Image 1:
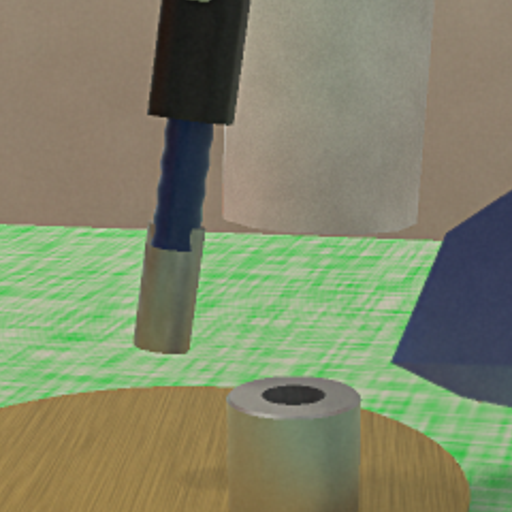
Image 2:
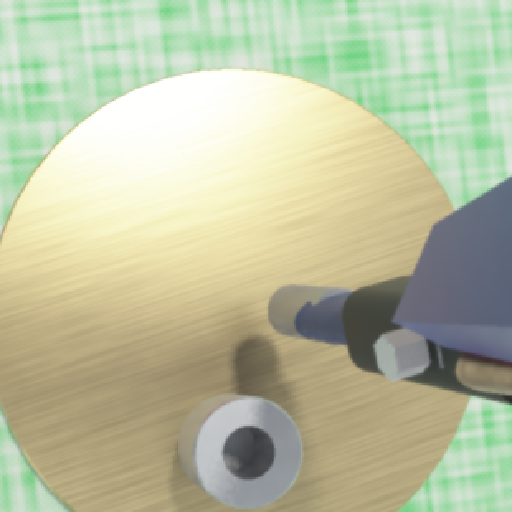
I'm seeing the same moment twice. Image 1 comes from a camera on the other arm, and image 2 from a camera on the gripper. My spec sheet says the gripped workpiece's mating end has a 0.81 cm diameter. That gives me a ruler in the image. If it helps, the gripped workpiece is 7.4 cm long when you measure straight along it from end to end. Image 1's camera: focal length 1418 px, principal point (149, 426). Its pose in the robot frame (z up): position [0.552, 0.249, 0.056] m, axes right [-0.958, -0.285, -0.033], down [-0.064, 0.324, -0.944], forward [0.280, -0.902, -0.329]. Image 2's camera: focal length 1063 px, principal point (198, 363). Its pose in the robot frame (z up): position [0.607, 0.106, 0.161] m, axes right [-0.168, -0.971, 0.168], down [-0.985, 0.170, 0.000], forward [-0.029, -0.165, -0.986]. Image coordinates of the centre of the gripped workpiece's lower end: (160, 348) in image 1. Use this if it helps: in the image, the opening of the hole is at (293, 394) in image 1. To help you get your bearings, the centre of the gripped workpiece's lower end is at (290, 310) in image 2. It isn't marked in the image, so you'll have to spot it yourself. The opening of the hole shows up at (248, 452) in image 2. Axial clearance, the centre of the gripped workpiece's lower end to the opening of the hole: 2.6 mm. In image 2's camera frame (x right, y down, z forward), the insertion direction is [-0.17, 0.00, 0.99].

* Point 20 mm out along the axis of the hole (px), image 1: (293, 245)
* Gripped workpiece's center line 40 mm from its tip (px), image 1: (198, 59)
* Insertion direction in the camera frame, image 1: [0.03, 0.94, 0.33]
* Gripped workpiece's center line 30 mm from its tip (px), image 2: (382, 322)
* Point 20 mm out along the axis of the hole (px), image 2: (279, 464)
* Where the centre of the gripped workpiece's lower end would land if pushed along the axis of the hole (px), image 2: (286, 310)
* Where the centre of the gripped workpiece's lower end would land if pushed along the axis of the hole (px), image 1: (161, 365)

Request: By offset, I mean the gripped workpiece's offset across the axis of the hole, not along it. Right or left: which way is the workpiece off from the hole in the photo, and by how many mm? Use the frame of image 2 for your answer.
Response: Right, 6 mm

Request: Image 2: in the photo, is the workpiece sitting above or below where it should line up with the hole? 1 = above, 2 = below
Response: 1

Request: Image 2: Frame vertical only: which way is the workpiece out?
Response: Toward the top

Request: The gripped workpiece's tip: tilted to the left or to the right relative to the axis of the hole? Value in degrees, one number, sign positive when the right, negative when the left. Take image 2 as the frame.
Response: -9

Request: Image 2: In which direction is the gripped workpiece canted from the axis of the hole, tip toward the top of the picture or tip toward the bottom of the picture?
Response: Up

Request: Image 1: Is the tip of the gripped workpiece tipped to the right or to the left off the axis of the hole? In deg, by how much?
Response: Left, 9°

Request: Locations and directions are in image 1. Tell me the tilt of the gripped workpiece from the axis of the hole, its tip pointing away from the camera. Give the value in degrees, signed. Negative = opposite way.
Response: -6

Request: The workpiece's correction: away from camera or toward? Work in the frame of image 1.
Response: Toward the camera.

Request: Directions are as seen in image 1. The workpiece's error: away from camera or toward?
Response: Away from the camera.
